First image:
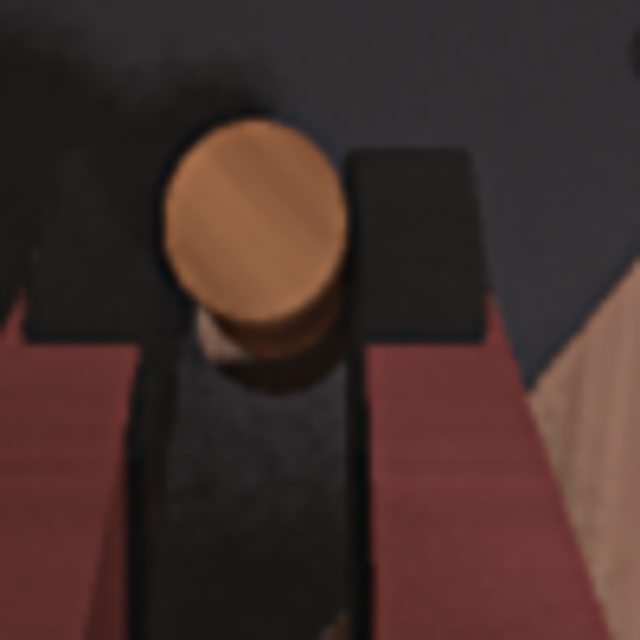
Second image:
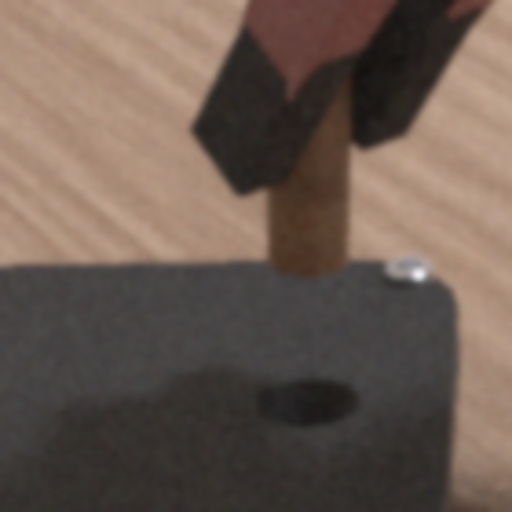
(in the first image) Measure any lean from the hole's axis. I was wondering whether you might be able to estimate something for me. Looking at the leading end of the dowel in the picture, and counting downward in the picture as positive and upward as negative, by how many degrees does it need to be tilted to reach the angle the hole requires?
+6°
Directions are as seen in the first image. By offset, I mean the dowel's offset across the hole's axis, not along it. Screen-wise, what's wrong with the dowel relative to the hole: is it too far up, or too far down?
It's too far down on the screen.
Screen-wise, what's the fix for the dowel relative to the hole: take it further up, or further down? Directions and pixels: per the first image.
Take it further up on the screen.
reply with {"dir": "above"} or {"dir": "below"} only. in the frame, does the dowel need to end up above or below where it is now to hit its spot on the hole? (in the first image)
{"dir": "above"}
